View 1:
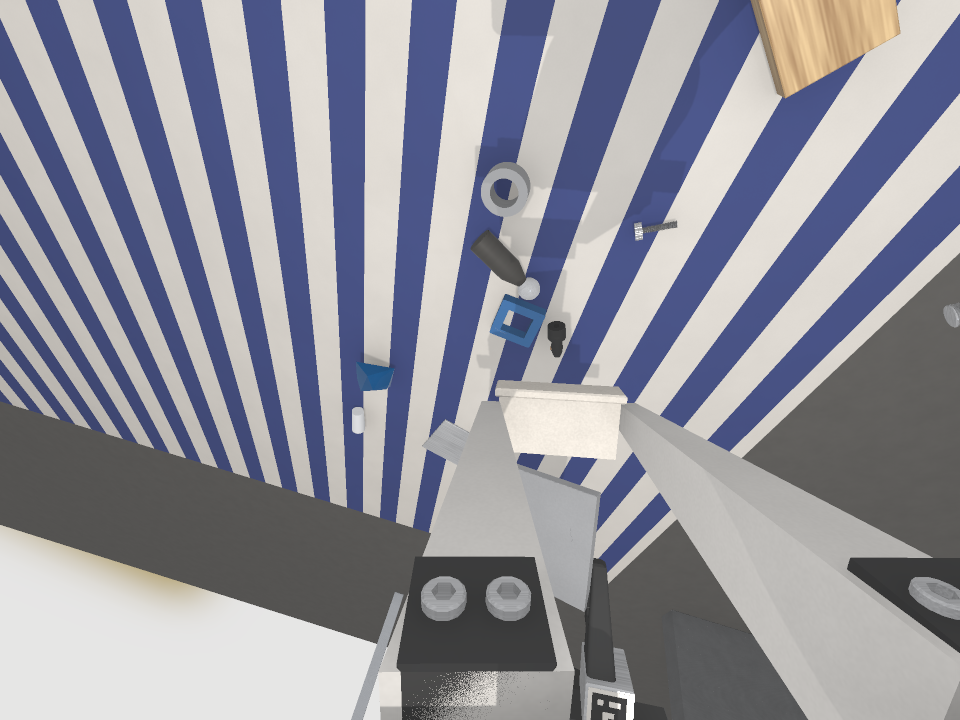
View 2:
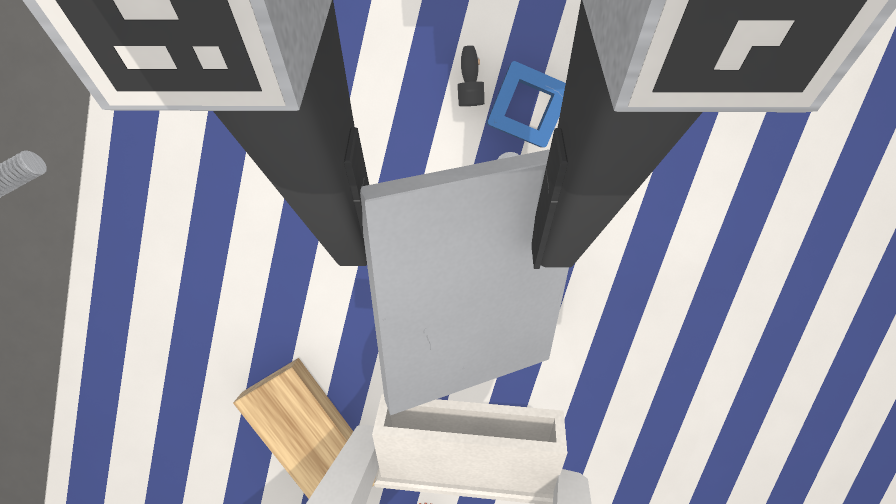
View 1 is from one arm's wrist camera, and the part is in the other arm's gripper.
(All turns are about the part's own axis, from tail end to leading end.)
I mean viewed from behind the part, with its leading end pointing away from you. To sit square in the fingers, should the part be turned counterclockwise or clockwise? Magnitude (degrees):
clockwise, 24°
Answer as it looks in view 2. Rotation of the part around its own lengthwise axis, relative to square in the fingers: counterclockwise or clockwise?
counterclockwise
